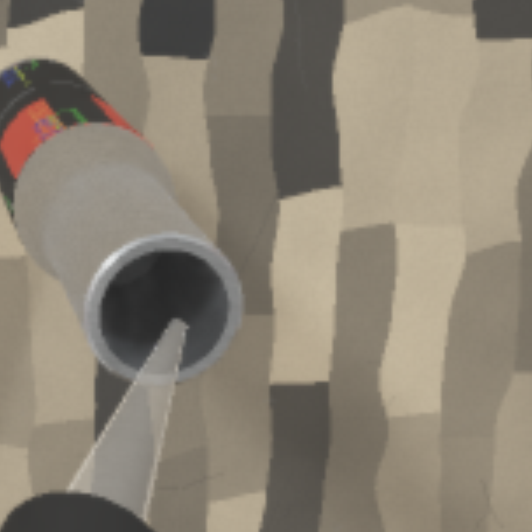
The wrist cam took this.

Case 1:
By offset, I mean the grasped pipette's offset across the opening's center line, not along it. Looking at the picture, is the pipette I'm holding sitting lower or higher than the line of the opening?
higher
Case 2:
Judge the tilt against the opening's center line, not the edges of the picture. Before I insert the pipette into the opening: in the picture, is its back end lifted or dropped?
Dropped
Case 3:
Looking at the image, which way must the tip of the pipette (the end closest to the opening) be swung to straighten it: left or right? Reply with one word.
left
